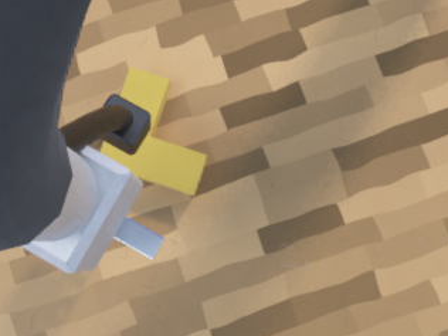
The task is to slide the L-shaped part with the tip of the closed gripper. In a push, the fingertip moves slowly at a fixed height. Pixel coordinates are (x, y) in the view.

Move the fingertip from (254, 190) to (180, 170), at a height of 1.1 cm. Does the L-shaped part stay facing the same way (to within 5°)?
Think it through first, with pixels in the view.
In the view, it goes mostly left.
The center of mass is at (148, 139).
The push's line passes below the center of mass.
Pushing left, below the center of mass, turns it clockwise.
Answer: No
